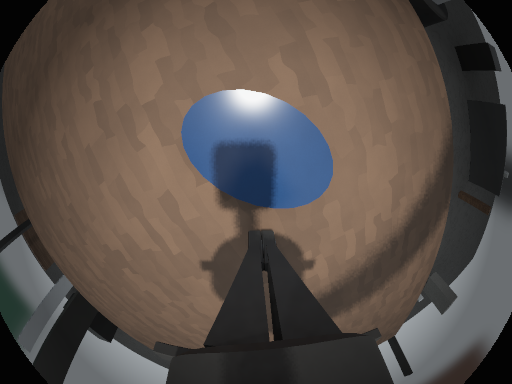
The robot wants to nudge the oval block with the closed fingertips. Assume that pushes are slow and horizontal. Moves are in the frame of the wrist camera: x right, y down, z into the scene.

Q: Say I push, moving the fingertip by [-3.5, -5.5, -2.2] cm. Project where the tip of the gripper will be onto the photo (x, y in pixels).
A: [210, 162]

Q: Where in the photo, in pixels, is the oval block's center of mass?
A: [260, 150]

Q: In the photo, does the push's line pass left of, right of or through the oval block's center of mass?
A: Left of it

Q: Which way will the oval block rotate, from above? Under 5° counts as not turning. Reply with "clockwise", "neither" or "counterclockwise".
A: clockwise

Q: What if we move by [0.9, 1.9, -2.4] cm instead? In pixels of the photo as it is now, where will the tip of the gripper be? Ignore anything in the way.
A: [274, 268]

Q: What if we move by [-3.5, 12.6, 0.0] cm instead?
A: [227, 341]

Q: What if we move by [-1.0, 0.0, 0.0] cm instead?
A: [248, 234]
